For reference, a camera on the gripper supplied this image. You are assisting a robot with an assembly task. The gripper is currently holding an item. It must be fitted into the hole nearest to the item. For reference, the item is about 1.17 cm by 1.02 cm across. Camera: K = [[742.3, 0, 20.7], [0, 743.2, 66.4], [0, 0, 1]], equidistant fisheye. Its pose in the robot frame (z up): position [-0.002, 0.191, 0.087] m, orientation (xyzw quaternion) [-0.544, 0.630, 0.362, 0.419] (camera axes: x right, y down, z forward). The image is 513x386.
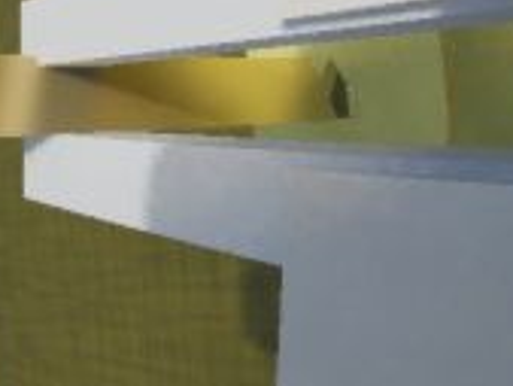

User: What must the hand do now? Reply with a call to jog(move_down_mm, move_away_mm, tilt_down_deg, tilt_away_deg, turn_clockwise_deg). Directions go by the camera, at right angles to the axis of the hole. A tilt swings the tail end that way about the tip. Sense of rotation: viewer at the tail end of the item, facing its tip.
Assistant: jog(-0.2, -1.4, 0, 0, -6)
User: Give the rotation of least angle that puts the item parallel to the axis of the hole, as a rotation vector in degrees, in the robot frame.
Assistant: [0, 0, 0]
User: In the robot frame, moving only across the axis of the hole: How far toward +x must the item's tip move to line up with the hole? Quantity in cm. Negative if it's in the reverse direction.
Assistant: 0.00
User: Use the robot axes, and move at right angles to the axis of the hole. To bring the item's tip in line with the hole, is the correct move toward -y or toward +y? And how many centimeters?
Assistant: -y, 0.14 cm
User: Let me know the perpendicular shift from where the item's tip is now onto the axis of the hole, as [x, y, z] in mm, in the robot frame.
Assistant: [0.0, -1.4, 0.0]
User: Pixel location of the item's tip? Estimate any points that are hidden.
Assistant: (315, 98)
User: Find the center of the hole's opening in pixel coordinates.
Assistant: (332, 97)
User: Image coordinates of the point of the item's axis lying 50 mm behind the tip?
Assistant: (42, 107)
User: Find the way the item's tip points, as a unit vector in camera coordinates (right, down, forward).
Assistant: [0.92, 0.00, 0.39]
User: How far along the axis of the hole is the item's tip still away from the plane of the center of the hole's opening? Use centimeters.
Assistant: 0.29 cm
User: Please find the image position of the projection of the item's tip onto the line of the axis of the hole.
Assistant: (321, 97)
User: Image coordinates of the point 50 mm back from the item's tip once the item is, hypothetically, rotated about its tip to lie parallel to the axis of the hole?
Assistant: (42, 107)
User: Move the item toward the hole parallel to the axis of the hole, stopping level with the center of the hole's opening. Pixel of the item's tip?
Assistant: (326, 98)
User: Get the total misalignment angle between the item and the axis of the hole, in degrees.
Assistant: 0 degrees
